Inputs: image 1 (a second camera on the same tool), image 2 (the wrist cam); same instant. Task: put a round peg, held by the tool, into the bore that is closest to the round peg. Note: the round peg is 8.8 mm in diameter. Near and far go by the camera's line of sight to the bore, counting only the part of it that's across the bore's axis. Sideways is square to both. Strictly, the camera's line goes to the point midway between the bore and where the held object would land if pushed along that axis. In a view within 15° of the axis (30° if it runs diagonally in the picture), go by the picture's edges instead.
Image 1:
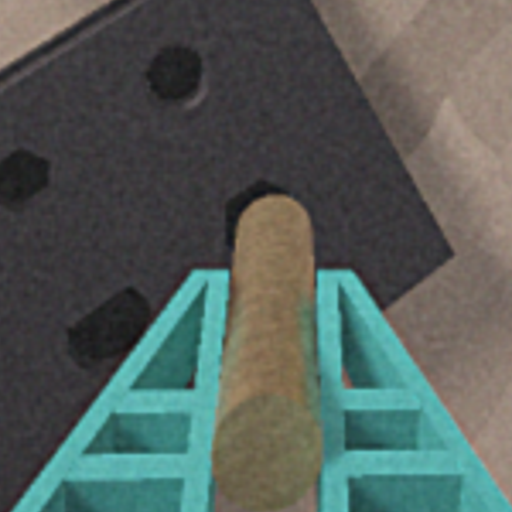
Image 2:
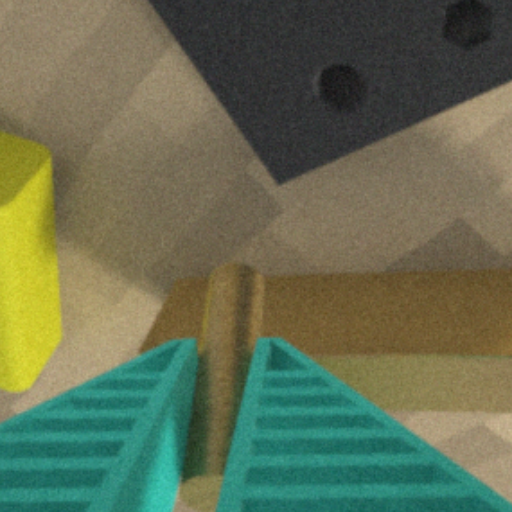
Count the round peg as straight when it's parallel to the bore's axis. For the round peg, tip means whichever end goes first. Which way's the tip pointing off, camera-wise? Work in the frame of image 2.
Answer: Away from the camera.
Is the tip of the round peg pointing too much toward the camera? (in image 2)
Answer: No
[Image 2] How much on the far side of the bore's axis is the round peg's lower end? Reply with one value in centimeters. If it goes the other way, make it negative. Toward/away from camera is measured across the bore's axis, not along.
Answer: 0.16
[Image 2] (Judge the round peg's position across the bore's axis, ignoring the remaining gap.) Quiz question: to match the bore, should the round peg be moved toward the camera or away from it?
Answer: Toward it
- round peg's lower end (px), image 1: [274, 234]
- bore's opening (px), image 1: [177, 77]
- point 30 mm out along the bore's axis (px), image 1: [198, 130]
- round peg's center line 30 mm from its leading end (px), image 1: [269, 381]
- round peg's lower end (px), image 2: [236, 283]
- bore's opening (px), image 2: [339, 88]
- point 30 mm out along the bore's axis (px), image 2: [311, 158]
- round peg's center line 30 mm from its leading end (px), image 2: [221, 431]
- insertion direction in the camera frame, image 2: [0.21, -0.70, 0.69]
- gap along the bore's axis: 6.90 cm
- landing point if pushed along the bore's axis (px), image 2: [322, 87]
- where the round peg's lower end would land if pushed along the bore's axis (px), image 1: [199, 75]
